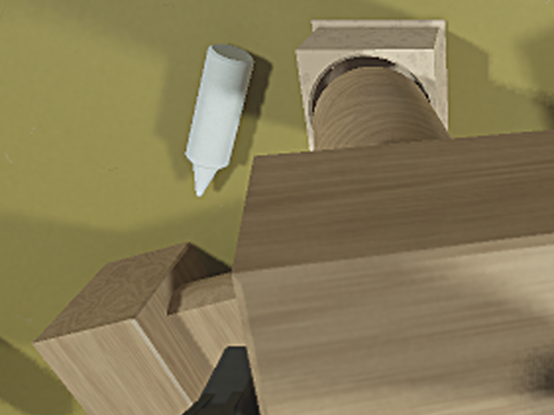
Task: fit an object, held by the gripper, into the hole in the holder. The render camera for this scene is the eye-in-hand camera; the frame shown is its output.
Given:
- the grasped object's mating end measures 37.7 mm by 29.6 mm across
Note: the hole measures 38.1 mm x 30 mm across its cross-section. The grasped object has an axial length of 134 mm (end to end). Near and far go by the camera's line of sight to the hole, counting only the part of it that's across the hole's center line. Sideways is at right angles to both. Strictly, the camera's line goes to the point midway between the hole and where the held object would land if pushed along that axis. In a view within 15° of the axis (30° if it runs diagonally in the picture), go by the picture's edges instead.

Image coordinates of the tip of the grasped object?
[374, 126]

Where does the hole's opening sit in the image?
[370, 115]

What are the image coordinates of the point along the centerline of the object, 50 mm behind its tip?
[393, 186]

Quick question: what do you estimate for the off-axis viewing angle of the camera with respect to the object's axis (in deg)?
18.0°

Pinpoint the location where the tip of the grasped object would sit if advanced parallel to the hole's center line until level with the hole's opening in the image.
[376, 119]

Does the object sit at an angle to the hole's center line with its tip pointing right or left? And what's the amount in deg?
Left, 11.2°

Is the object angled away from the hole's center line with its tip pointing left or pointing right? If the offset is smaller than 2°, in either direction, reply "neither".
Left

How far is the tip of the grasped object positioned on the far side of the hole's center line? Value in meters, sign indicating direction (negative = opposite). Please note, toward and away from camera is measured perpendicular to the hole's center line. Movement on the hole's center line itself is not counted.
0.0004

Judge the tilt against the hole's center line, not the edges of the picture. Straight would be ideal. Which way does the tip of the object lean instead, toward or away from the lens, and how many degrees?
Away from the lens, 8.6°
